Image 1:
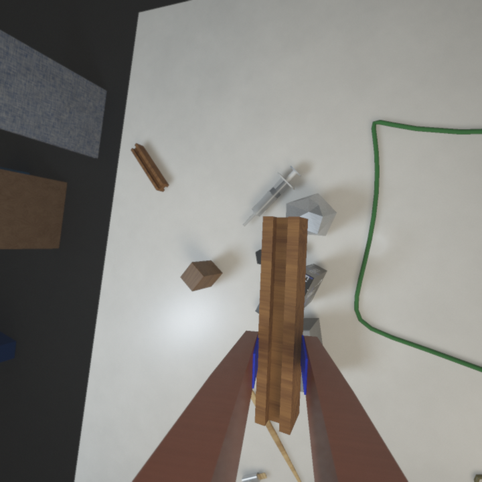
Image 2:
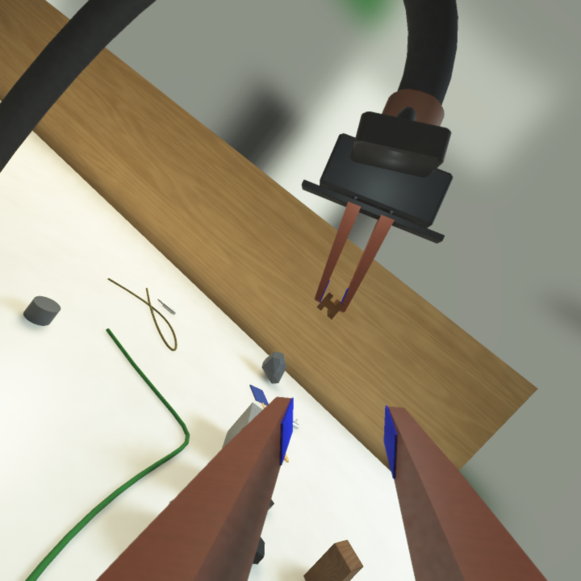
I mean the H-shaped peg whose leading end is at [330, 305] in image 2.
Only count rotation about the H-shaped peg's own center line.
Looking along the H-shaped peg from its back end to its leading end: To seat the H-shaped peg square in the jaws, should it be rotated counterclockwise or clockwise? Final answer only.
Clockwise
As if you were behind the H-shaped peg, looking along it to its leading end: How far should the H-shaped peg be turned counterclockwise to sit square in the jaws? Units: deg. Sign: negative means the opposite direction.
-17
